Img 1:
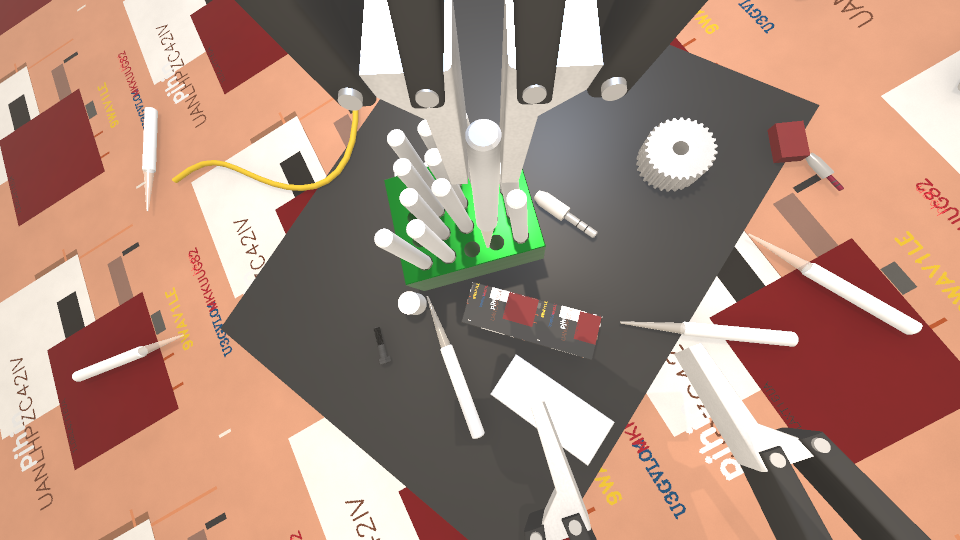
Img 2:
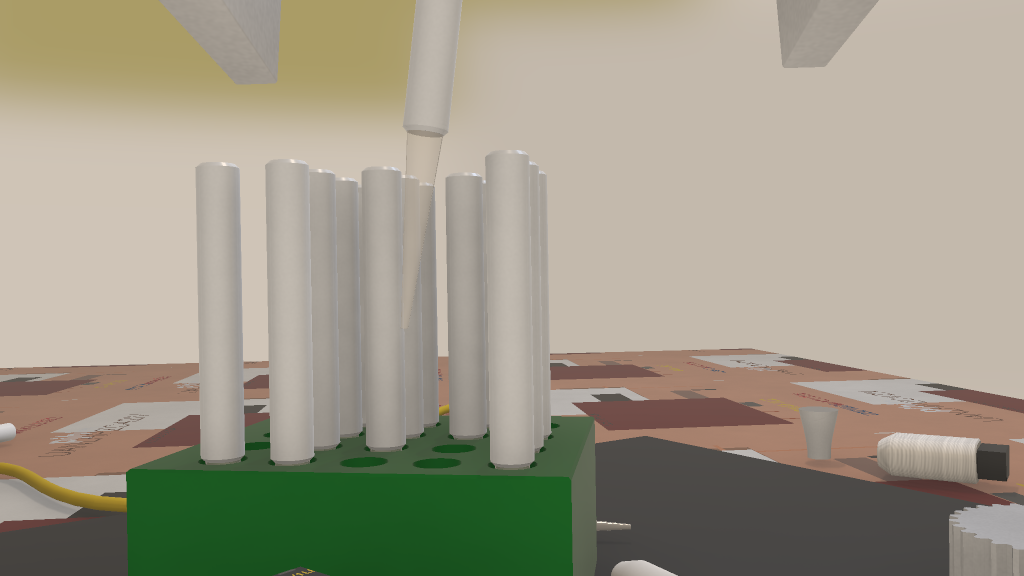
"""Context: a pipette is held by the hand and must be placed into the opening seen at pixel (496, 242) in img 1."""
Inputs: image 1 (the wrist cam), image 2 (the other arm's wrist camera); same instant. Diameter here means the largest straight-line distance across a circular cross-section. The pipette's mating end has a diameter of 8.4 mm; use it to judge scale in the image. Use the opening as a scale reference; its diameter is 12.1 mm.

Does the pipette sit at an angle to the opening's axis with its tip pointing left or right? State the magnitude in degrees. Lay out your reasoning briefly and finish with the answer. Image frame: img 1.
Tip at [487, 246]
50 mm back along its center line: [486, 218]
If it were straight, that would be at [475, 224]
The difference has a component of 11.4 px right
At about 2.02 px/mm, that's 11.4 / 2.02 = 5.6 mm
Its top leans asin(5.6 / 50) = 6° that way, so its tip points left
Answer: left, 6°

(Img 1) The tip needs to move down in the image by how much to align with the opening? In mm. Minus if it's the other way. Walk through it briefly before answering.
Tip at [487, 246], opening at [496, 242]
Gap along the axis ≈ 33.3 mm
Pushed straight in, it lands at [493, 257]
Its miss has a component of 14.6 px down in the image
Scale that way ≈ 1.34 px/mm
Offset = 14.6 / 1.34 = 10.9 mm
Answer: -10.9

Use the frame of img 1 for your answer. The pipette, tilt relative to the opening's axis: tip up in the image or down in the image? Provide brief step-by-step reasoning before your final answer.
Tip at [487, 246]
50 mm back along its center line: [486, 218]
If it were straight, that would be at [475, 224]
The difference has a component of 4.9 px up in the image
At about 1.97 px/mm, that's 4.9 / 1.97 = 2.5 mm
Its top leans asin(2.5 / 50) = 3° that way, so its tip points down in the image
Answer: down

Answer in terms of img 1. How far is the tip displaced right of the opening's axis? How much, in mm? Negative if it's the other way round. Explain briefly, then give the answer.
Tip at [487, 246], opening at [496, 242]
Gap along the axis ≈ 33.3 mm
Pushed straight in, it lands at [493, 257]
Its miss has a component of 2.9 px left
Scale that way ≈ 1.36 px/mm
Offset = 2.9 / 1.36 = 2.1 mm
Answer: -2.1
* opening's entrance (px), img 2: [437, 463]
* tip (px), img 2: [404, 328]
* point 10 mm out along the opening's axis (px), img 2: [436, 422]
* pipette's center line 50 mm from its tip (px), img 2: [427, 113]
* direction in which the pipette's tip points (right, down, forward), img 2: [-0.11, 0.99, 0.00]
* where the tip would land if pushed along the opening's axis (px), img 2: [406, 472]

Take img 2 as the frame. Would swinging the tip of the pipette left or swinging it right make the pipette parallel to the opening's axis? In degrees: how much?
right, 7°
